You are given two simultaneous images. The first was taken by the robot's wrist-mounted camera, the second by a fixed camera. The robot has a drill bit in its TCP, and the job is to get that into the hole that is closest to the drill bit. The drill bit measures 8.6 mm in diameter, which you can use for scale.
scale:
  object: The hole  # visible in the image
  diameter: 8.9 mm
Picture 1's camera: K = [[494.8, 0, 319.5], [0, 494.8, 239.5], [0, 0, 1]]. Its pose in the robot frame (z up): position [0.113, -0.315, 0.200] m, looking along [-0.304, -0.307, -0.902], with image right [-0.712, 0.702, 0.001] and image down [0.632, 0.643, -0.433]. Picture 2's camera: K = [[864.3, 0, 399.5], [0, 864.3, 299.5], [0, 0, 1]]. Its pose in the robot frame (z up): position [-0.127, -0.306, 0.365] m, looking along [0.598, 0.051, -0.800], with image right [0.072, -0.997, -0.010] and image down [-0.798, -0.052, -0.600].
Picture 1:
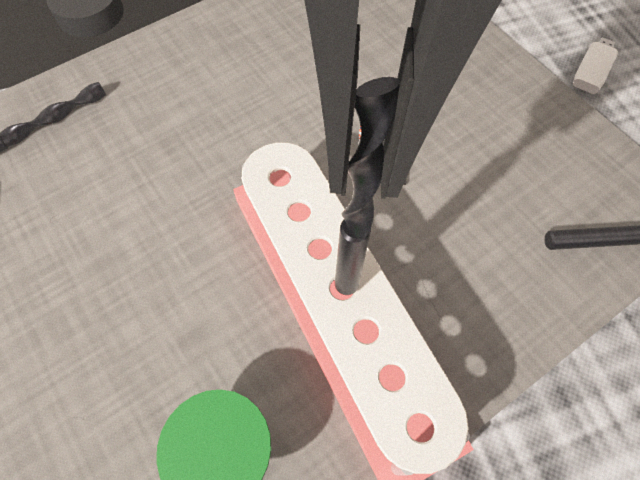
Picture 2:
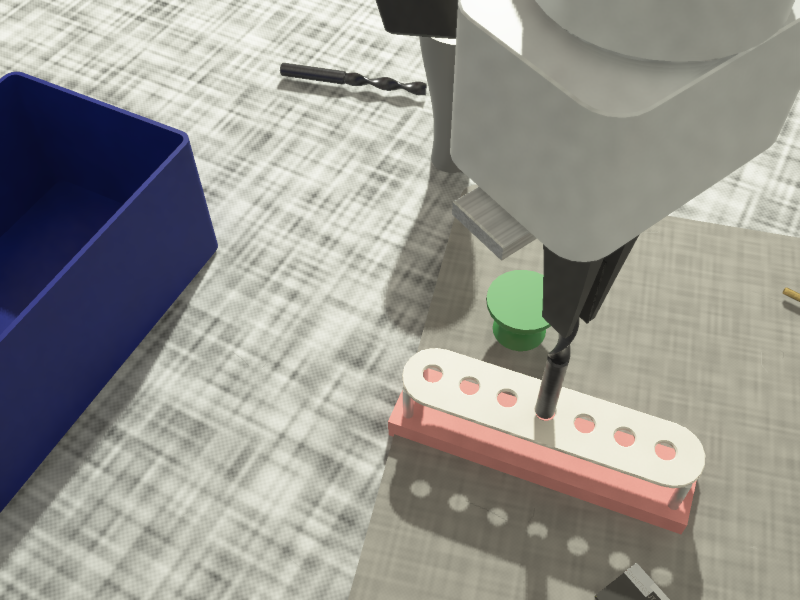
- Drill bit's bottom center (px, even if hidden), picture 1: (346, 284)
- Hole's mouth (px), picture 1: (342, 287)
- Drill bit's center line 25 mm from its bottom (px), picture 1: (351, 255)
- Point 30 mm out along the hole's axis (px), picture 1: (346, 252)
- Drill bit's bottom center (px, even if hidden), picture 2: (544, 411)
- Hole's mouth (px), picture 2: (545, 410)
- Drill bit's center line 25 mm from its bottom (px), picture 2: (552, 381)
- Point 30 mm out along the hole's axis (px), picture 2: (554, 374)
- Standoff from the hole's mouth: 1.7 mm
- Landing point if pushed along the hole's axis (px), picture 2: (544, 413)
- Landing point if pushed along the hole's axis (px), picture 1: (346, 286)
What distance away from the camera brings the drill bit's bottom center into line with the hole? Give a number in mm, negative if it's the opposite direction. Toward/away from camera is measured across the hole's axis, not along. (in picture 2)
1.3
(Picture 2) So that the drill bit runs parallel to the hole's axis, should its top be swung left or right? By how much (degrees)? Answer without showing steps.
0°
